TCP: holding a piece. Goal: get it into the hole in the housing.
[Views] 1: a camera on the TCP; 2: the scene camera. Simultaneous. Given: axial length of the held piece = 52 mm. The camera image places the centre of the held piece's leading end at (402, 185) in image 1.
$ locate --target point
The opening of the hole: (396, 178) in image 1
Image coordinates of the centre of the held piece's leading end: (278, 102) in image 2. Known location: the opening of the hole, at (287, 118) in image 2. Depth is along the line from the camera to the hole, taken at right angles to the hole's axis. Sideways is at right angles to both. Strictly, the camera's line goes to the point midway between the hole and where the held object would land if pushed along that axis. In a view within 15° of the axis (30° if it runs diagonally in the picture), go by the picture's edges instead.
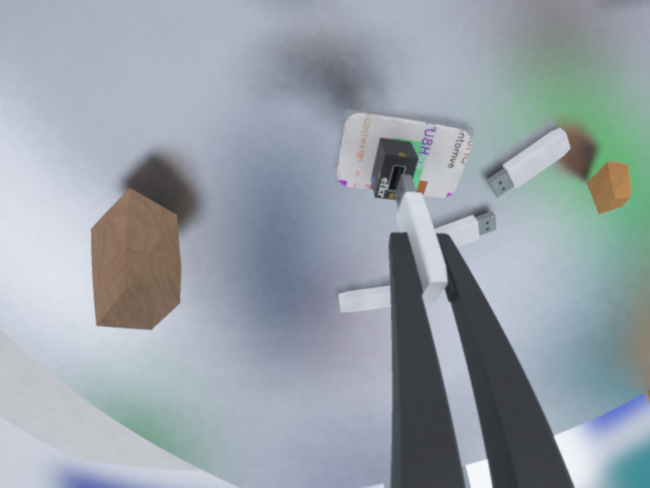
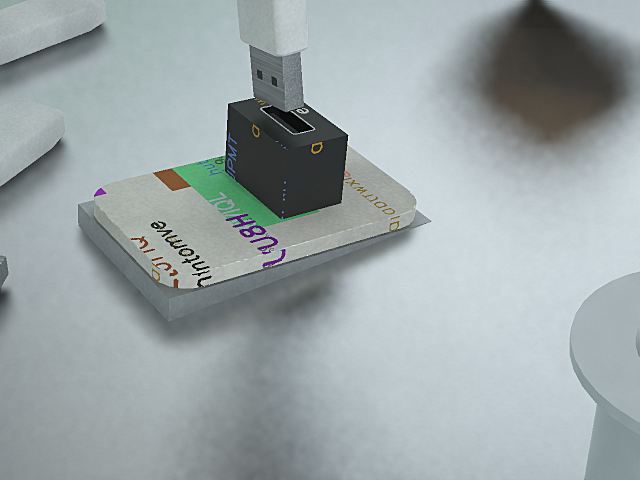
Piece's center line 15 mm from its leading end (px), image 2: (272, 30)
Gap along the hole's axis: 4 mm
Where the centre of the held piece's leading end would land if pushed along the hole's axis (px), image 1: (400, 180)
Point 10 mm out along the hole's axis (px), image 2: (290, 73)
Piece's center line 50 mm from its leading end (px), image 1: (431, 286)
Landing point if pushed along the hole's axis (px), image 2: (277, 120)
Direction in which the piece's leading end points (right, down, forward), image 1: [-0.06, -0.78, 0.63]
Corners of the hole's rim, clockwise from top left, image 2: (260, 108), (281, 104), (314, 129), (293, 134)
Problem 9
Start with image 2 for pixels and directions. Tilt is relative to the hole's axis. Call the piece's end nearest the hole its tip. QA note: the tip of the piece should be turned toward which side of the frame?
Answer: Left
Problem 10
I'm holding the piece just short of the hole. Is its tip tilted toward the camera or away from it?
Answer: Toward the camera.
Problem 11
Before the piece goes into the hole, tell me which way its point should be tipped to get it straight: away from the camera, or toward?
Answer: Away
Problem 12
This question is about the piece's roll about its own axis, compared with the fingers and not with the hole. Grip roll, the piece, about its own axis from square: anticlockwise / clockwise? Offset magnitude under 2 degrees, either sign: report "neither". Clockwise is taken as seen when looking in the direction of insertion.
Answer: Clockwise
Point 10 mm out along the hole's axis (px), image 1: (400, 191)
